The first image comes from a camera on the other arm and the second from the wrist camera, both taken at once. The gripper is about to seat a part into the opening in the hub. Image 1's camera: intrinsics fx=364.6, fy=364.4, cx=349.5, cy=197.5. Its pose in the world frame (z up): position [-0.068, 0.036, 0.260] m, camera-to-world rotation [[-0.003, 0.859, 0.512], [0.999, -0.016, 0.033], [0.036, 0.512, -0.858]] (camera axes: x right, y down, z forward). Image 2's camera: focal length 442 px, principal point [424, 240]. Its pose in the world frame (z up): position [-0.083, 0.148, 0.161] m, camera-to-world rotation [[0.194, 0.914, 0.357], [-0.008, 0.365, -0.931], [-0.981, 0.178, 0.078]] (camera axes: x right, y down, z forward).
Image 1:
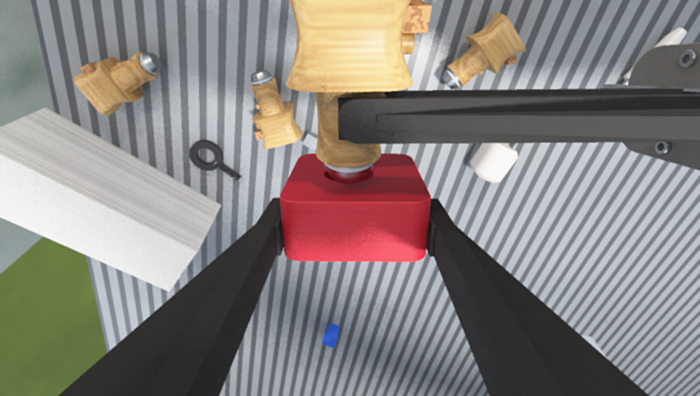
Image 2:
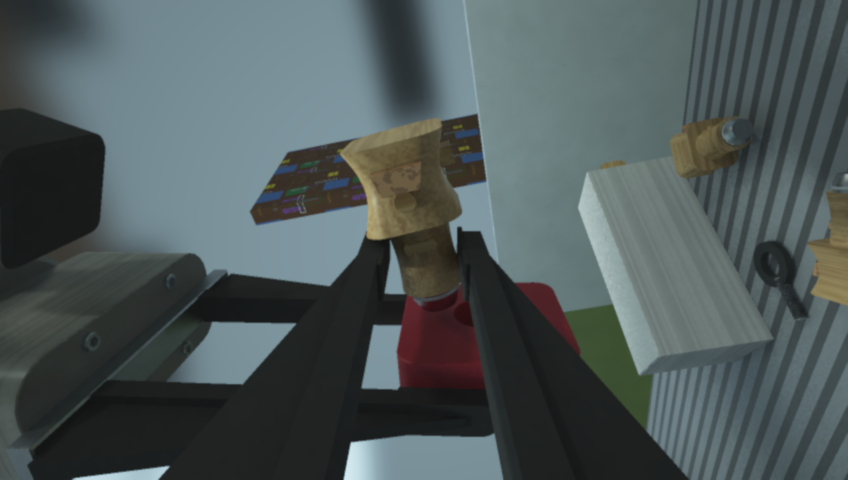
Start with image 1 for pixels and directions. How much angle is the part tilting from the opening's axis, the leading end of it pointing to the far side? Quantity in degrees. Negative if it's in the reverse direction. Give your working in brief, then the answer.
If it were straight, the part would be seen about 71° from end-on
It's seen about 60° from end-on
Its rear end leans 71 - 60 = 11° to the near side, so its leading end points to the far side
Answer: 11
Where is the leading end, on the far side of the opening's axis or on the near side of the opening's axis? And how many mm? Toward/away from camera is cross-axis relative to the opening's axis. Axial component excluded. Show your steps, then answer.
Image 1: leading end at [348, 174], opening at [348, 173]
Image 2: leading end at [439, 301], opening at [480, 312]
Let g be the gap along the axis, d the offset away from image 1's camera, and s the offset to the right in image 1
s ≈ 0.0 mm
In image 1 it looks -0.1 mm out along the axis: 0.94 g + 0.33 d = -0.1
In image 2 it looks -11.5 mm across the axis (right is positive): 1.0 d + 0.07 s = -11.5
Solving: g = 3.9 mm, d = -11.5 mm
Answer: near side, 11.5 mm
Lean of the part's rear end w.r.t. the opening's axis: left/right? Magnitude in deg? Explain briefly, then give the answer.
Leading end at [348, 174]
30 mm back along its center line: [348, 61]
If it were straight, that would be at [348, 58]
The difference has a component of 0.4 px right
At about 4.2 px/mm, that's 0.4 / 4.2 = 0.1 mm
Its rear end leans asin(0.1 / 30) = 0° that way
Answer: 0°
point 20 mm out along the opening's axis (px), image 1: [348, 108]
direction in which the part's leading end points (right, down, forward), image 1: [0.00, 0.83, 0.56]
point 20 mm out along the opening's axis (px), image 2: [479, 247]
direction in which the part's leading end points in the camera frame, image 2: [0.25, 0.90, 0.35]
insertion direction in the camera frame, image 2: [0.06, 0.93, 0.36]
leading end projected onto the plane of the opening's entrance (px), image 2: [439, 313]
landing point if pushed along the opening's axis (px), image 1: [348, 187]
